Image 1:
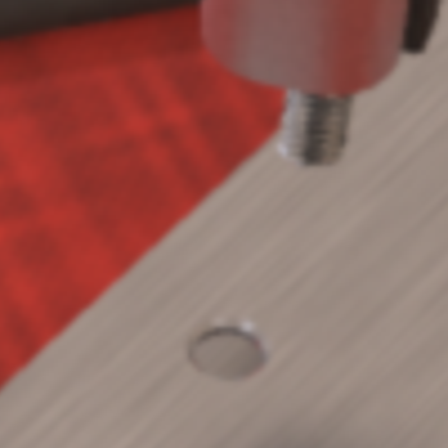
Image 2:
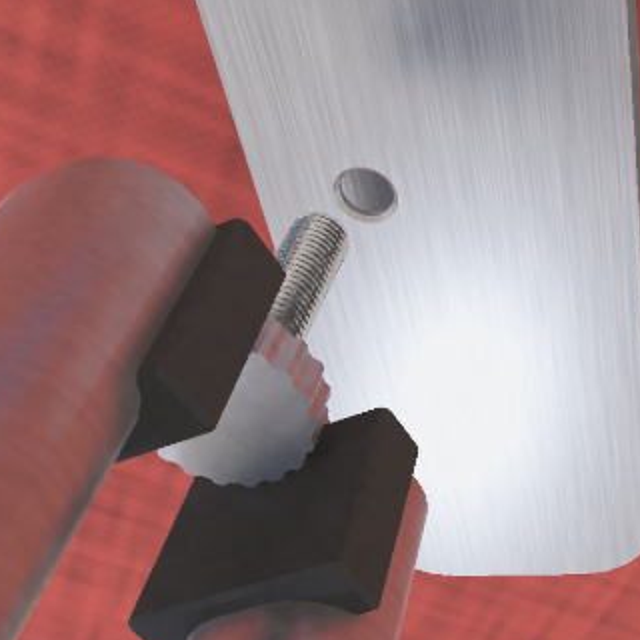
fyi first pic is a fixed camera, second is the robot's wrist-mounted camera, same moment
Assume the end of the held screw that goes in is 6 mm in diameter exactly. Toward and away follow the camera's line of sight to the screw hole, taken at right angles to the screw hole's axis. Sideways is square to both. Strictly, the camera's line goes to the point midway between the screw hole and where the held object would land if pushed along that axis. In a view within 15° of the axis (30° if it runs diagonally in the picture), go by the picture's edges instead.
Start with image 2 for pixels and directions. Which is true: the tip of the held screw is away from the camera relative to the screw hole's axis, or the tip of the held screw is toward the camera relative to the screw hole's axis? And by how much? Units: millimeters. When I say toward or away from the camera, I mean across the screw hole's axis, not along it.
toward, 8 mm

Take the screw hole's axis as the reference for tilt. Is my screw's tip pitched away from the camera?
Yes.

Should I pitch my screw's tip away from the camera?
No.

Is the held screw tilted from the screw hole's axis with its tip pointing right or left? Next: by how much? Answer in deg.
right, 2°

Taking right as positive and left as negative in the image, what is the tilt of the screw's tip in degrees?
2°
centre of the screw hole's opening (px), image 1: (228, 348)
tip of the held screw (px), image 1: (311, 148)
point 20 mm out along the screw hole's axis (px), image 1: (241, 197)
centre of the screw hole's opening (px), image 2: (365, 195)
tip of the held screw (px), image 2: (320, 237)
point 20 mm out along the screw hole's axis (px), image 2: (324, 294)
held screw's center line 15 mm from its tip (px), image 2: (277, 316)
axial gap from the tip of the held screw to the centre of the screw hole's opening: 21 mm
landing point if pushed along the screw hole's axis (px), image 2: (366, 135)
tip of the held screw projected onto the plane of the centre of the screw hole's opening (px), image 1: (295, 309)
